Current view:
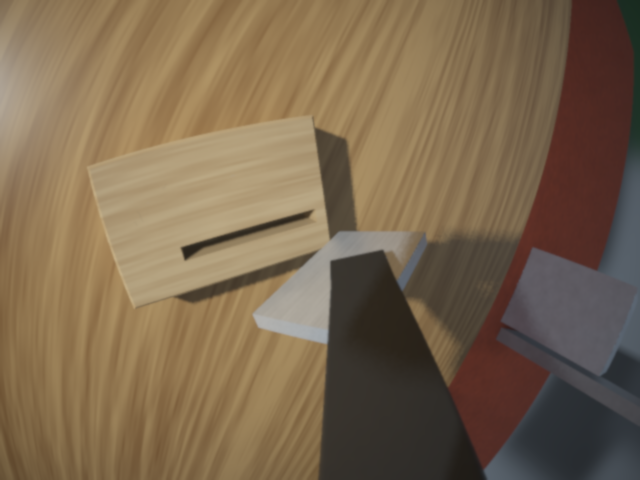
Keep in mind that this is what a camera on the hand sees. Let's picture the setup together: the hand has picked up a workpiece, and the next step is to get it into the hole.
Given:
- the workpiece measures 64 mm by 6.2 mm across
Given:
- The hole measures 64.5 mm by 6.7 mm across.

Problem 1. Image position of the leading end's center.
(304, 272)
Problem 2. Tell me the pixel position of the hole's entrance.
(251, 233)
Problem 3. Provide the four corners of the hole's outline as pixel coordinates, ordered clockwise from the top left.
(180, 247), (315, 208), (317, 222), (184, 261)
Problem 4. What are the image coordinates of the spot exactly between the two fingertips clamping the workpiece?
(361, 278)
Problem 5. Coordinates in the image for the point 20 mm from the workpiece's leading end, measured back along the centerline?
(346, 276)
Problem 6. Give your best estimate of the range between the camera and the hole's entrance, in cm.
14.4 cm
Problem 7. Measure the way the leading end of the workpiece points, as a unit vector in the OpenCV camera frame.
[-0.82, -0.01, 0.57]
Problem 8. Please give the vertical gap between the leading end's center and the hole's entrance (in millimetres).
23.5 mm
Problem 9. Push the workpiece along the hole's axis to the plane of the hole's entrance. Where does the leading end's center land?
(285, 254)
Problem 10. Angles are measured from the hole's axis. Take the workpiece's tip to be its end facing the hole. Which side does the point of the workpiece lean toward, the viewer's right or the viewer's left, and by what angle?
The viewer's left, 30.3°
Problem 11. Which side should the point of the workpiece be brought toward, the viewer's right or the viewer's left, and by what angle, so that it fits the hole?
The viewer's right, 30.3°
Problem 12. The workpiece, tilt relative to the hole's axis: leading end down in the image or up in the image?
Down
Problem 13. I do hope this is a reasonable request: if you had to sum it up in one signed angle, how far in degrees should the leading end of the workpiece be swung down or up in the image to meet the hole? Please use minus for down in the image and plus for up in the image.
+9.4°
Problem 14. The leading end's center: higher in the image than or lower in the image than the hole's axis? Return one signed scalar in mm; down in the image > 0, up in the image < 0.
12.4
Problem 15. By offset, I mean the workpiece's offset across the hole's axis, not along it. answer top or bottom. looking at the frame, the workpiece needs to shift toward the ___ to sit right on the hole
top
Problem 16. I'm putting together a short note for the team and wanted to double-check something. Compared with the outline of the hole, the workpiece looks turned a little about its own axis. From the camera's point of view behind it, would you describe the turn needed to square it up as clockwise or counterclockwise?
Clockwise
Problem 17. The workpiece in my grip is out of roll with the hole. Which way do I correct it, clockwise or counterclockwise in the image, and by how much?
Clockwise, by 6.3°.
